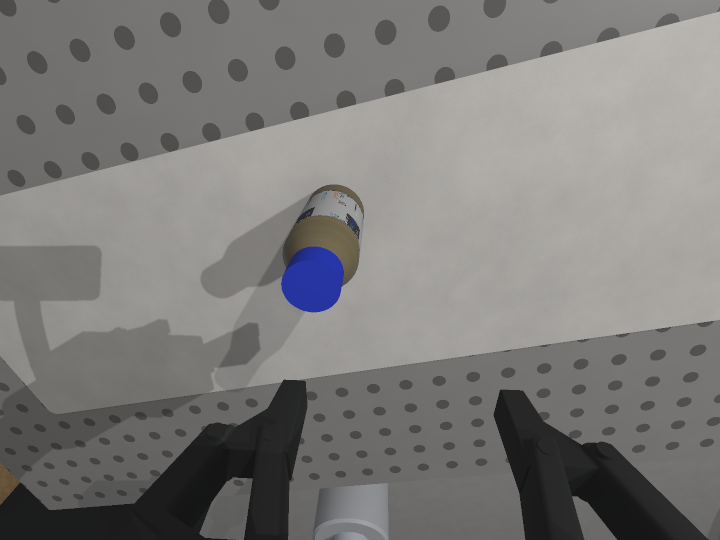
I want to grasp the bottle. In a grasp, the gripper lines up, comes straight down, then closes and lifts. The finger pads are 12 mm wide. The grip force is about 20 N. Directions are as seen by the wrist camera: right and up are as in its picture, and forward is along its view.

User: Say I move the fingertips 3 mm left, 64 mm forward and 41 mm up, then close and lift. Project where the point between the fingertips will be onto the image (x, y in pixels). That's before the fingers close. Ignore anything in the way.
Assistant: [379, 271]

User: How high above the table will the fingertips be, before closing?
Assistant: 86 mm

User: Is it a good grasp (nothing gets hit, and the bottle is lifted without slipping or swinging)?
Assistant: No.

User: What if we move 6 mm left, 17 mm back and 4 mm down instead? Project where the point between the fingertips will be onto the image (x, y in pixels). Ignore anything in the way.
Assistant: [385, 435]

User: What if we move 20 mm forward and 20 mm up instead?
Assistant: [394, 326]
